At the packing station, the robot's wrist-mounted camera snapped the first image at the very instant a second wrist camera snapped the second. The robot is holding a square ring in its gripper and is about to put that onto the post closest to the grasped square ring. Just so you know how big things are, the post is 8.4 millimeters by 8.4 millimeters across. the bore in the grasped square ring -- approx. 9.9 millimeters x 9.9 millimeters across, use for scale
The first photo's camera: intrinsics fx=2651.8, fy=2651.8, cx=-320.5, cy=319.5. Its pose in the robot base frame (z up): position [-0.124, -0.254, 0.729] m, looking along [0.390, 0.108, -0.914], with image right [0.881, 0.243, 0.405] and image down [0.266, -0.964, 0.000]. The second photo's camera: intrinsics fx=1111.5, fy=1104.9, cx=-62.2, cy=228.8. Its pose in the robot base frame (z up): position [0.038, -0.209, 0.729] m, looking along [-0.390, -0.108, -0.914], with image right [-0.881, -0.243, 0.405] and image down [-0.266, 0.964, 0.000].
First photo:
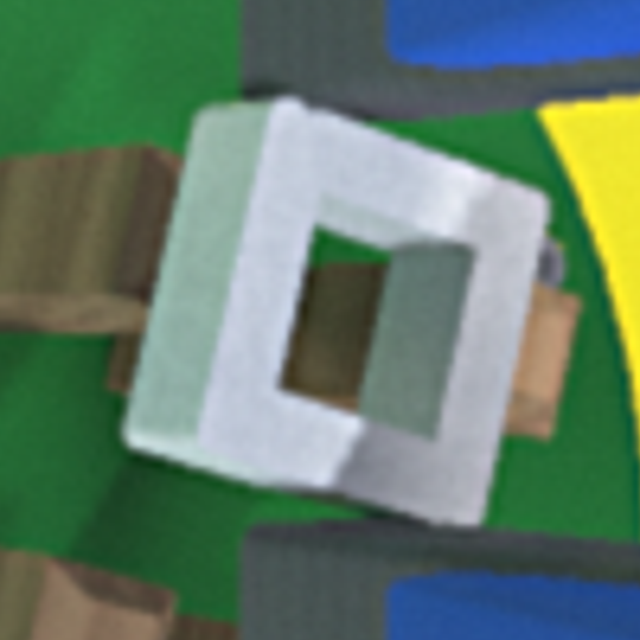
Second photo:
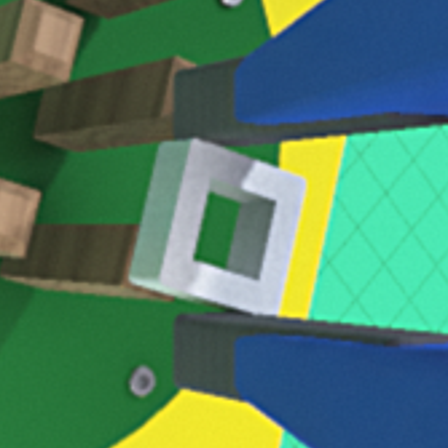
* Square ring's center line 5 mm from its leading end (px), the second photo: (227, 230)
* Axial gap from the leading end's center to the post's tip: 7.7 mm
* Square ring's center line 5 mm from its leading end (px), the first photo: (358, 318)
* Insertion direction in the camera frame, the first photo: [-0.40, 0.00, 0.91]
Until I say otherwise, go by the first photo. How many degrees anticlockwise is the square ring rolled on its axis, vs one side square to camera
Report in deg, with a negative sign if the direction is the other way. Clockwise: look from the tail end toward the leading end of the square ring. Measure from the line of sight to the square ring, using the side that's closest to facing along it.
-15.6
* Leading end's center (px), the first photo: (296, 318)
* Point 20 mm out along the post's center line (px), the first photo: (461, 226)
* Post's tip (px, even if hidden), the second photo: (162, 263)
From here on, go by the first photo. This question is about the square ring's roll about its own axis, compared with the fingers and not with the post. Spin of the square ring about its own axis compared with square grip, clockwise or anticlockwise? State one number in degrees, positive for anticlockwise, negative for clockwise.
-15.4
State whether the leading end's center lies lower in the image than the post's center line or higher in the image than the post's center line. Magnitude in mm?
Lower, 4.3 mm
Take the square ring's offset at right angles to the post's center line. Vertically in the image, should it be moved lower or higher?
Higher
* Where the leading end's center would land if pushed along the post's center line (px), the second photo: (163, 229)
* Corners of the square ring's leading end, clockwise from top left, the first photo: (196, 103), (464, 202), (393, 525), (117, 442)
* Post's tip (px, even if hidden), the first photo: (210, 238)
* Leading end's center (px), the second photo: (200, 229)
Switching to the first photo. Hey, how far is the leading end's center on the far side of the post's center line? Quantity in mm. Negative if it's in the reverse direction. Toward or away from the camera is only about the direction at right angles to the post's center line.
-0.3
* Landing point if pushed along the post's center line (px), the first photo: (208, 318)
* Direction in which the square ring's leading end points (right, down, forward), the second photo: [-0.40, 0.00, 0.91]
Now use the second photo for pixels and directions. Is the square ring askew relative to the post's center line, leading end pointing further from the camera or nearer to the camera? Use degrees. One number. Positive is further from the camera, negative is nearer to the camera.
0.0
